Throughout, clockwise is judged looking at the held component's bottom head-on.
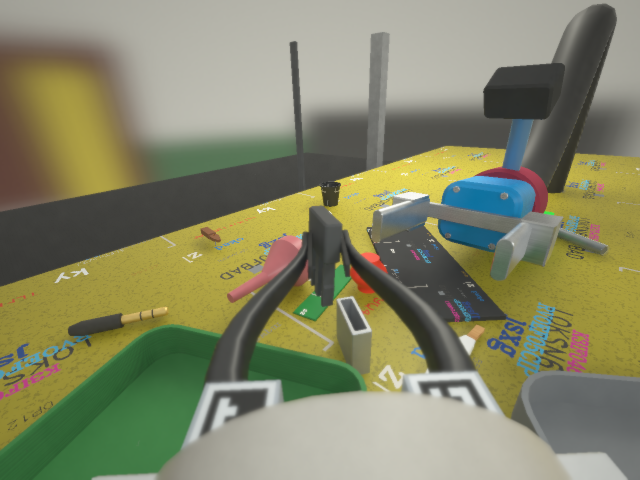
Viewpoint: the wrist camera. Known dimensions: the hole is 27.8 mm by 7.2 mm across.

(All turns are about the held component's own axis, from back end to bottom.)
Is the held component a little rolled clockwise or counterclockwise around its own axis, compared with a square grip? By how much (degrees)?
Clockwise, 16.2°
